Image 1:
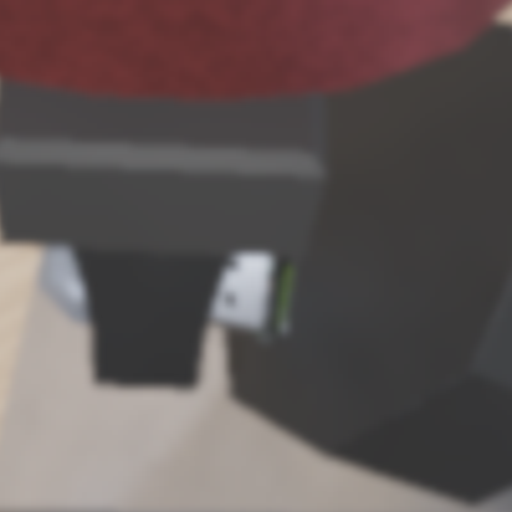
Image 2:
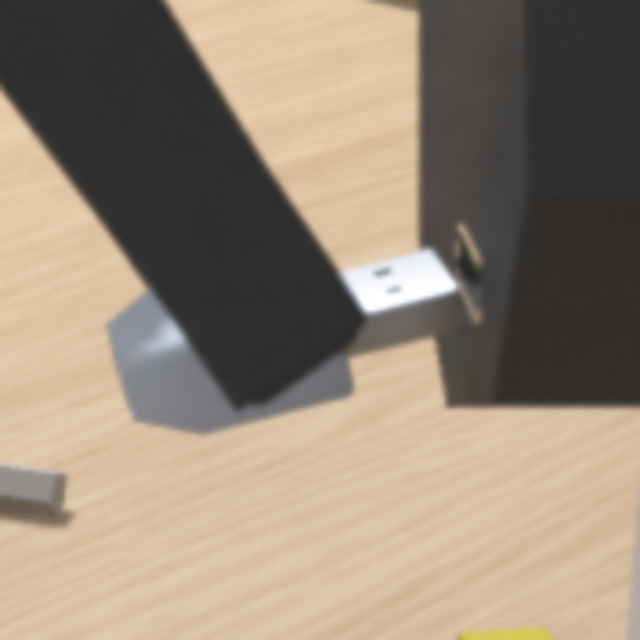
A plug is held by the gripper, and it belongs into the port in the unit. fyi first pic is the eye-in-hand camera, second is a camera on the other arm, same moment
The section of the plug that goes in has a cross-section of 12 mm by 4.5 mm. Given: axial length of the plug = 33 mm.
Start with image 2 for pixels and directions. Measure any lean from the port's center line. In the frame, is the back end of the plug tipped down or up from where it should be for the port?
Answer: down

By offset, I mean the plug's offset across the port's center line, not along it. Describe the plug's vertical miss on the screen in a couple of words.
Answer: Too far down
